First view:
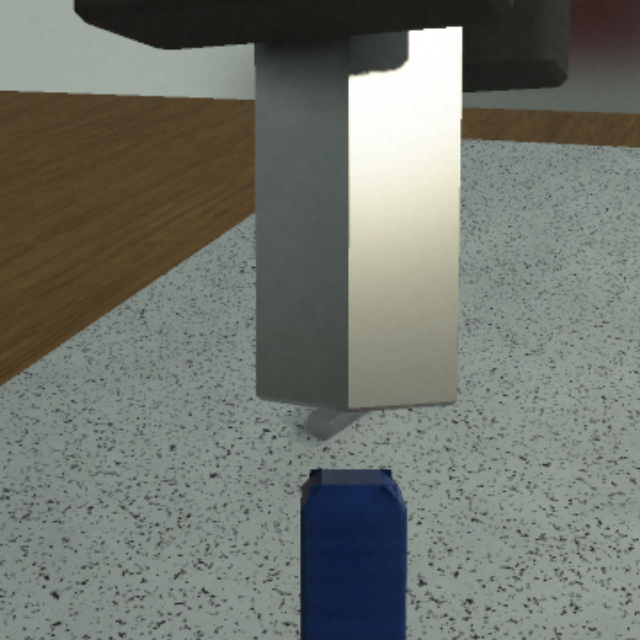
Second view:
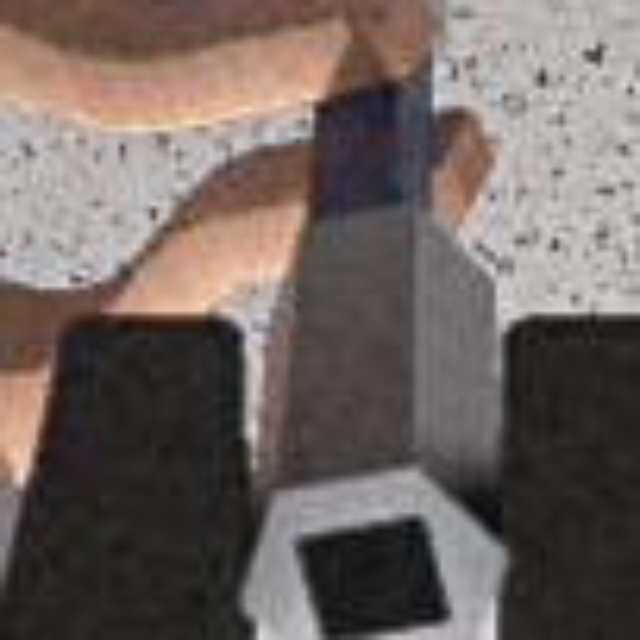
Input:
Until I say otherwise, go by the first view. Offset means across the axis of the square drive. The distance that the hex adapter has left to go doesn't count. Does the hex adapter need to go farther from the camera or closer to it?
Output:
Closer to the camera, by 0.7 mm.
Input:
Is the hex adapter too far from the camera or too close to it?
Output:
Too far from the camera, by 0.7 mm.
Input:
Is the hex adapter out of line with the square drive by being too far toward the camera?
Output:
No
